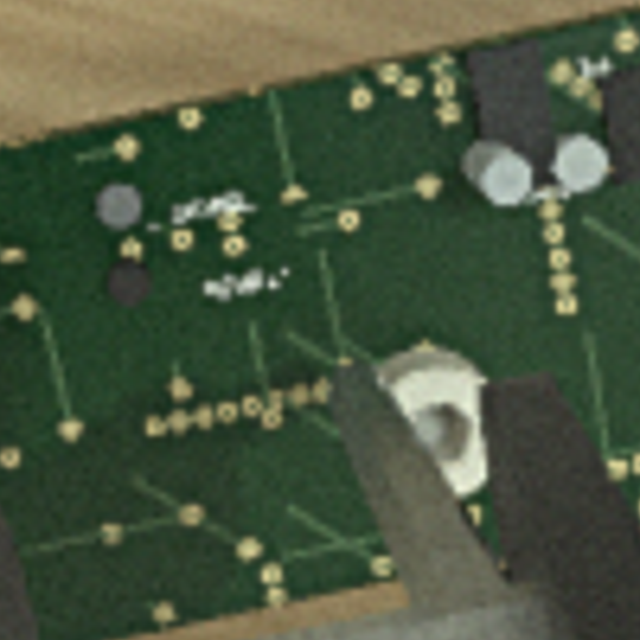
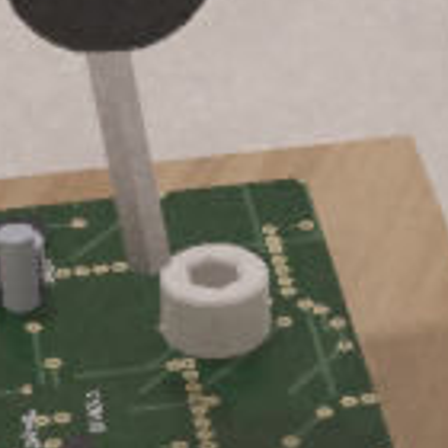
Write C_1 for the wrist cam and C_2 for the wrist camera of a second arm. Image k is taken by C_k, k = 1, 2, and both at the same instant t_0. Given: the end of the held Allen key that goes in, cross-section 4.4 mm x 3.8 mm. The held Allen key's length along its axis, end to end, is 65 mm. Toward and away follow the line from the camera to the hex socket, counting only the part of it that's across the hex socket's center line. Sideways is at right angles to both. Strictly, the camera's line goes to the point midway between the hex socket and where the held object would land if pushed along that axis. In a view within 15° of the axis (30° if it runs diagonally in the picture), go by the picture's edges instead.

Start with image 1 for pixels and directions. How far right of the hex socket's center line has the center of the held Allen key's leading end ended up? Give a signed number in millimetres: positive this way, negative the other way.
-3.7

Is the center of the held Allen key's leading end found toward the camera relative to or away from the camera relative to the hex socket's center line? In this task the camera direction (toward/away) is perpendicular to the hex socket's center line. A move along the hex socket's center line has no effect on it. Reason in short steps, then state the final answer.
Image 1: leading end at [355, 389], hex socket at [438, 436]
Image 2: leading end at [149, 262], hex socket at [213, 271]
Let g be the gap along the axis, d the offset away from image 1's camera, and s the offset to the right in image 1
s ≈ -3.7 mm
In image 1 it looks -5.7 mm out along the axis: 0.33 g + 0.94 d + 0.04 s = -5.7
In image 2 it looks 1.1 mm out along the axis: 0.83 g + 0.22 d + 0.51 s = 1.1
Solving: g = 5.7 mm, d = -7.9 mm
=> Toward

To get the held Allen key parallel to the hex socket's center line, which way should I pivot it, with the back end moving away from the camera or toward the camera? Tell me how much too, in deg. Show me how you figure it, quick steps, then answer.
If it were straight, the held Allen key would be seen about 17° from end-on
It's seen about 10° from end-on
Its back end leans 17 - 10 = 7° toward the camera, so its leading end points away from the camera
=> Away, 7°
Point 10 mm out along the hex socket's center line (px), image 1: [462, 478]
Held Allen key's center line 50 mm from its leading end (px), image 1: [447, 565]
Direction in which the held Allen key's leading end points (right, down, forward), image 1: [-0.03, -0.15, 0.99]
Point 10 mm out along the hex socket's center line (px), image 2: [209, 181]
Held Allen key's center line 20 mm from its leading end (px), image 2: [112, 76]
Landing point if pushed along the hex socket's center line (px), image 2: [152, 313]
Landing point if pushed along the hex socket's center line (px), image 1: [346, 369]
